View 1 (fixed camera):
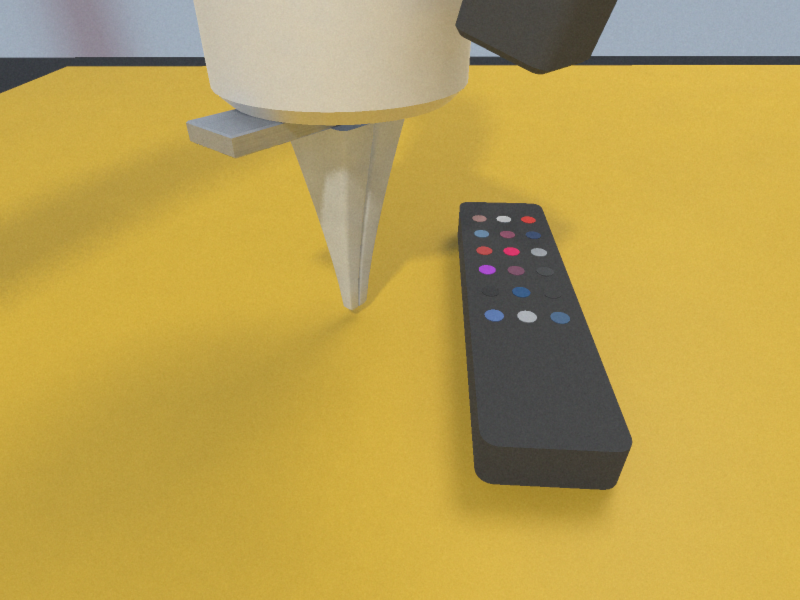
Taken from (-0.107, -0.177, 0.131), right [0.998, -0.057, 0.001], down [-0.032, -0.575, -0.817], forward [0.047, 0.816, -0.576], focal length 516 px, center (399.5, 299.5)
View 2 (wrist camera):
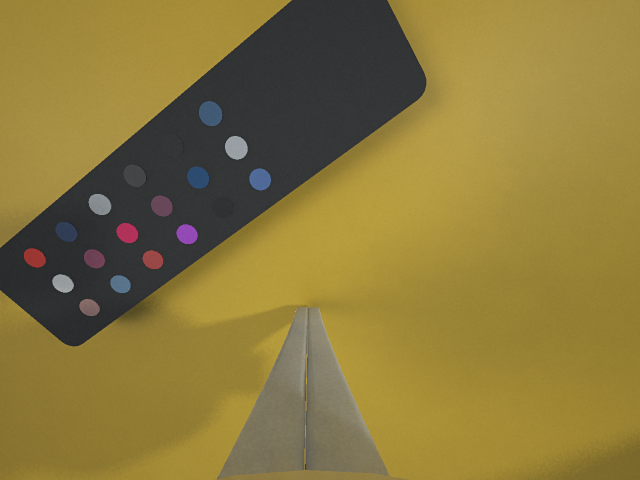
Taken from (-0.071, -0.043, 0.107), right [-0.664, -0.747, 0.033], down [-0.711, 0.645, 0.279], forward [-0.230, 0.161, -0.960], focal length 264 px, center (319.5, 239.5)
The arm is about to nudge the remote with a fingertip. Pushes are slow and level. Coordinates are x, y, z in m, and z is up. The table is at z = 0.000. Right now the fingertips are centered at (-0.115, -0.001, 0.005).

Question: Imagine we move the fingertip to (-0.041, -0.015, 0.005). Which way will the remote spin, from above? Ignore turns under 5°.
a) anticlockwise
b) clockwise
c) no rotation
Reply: a

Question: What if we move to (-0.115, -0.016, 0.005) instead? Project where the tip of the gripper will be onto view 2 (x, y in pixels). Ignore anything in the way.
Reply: (333, 290)

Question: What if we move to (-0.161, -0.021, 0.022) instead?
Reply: (419, 377)
